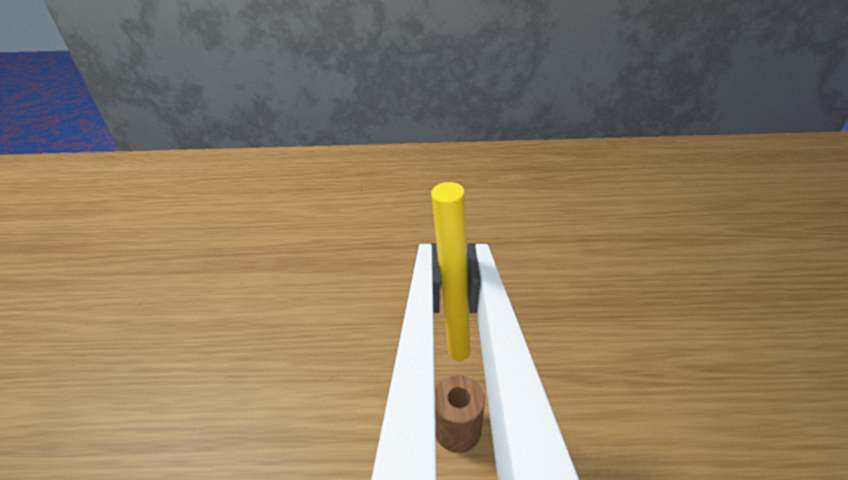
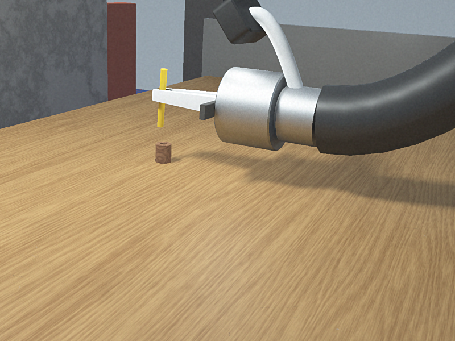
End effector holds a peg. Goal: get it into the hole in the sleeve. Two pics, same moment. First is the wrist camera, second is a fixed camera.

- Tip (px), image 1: [459, 351]
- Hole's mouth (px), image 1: [458, 397]
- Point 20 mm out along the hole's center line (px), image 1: [460, 360]
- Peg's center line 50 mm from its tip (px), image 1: [450, 234]
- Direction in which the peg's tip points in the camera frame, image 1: [0.09, 0.73, 0.68]
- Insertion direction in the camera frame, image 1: [0.02, 0.80, 0.61]
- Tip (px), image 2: [160, 126]
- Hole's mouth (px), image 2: [163, 143]
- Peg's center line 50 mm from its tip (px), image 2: [163, 81]
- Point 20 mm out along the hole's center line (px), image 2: [163, 125]
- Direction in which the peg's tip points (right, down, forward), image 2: [-0.11, 0.91, 0.40]
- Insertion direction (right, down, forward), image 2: [-0.05, 0.95, 0.30]
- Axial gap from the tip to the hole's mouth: 18.4 mm
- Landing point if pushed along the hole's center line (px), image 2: [160, 142]
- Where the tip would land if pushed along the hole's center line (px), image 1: [457, 385]
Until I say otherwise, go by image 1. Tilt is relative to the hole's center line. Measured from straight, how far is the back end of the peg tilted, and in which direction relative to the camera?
6.1°, toward the camera
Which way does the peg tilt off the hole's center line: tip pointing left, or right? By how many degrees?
Right, 3.6°
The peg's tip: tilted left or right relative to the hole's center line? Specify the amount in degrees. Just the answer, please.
Right, 3.6°
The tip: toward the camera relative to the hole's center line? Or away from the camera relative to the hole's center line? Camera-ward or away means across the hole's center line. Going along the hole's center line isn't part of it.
Away
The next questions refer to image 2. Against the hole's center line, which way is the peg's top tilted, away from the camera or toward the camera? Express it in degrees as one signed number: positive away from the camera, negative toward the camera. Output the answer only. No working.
-6.5
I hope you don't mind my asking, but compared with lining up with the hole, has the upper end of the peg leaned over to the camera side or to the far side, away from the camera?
Camera side
